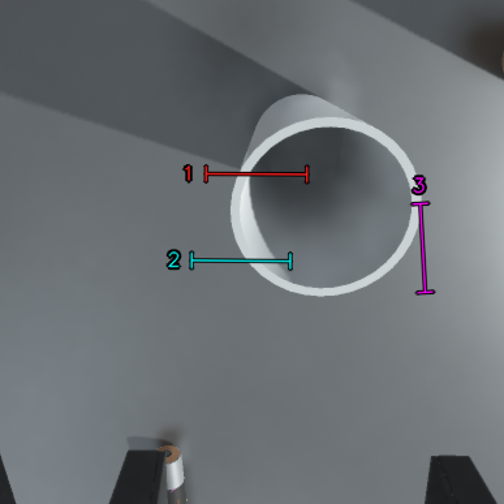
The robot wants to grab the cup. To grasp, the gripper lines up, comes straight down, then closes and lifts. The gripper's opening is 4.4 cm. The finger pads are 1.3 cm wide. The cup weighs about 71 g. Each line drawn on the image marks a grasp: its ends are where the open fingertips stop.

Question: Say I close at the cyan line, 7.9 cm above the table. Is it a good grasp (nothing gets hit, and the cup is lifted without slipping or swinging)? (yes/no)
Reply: no
